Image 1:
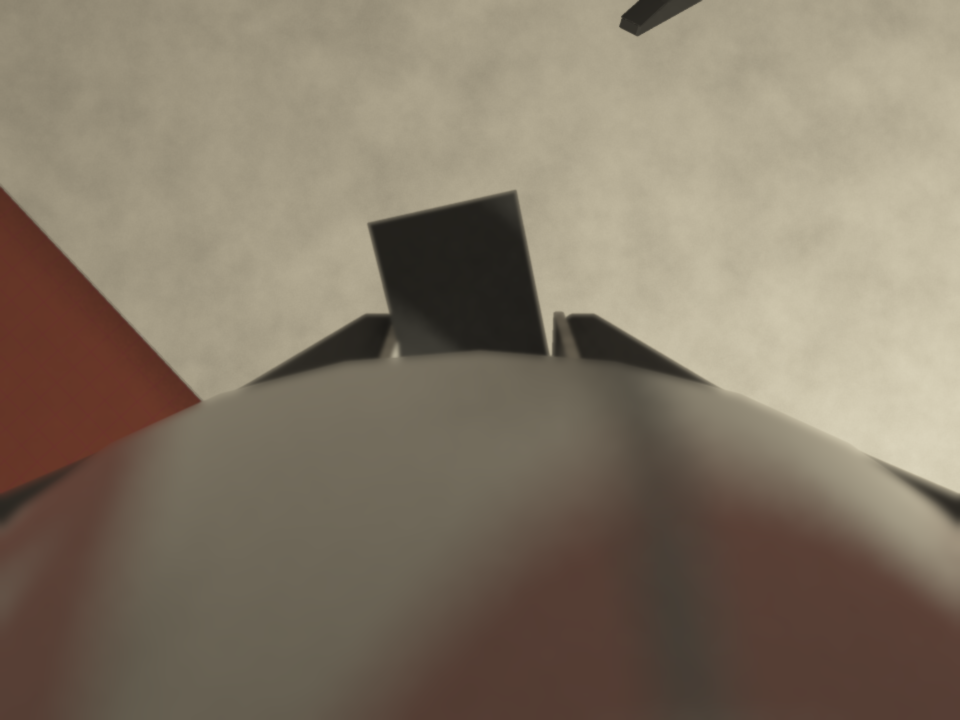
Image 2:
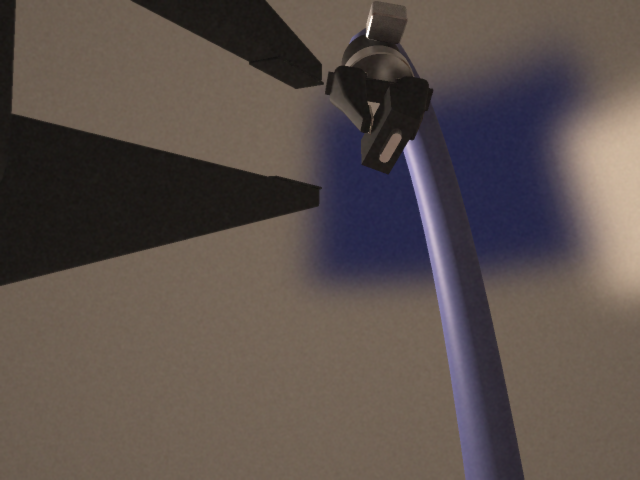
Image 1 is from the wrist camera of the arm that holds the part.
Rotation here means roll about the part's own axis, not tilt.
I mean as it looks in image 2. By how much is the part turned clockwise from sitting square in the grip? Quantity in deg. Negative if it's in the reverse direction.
+12
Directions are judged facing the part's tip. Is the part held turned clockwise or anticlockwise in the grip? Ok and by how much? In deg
Clockwise, 12°
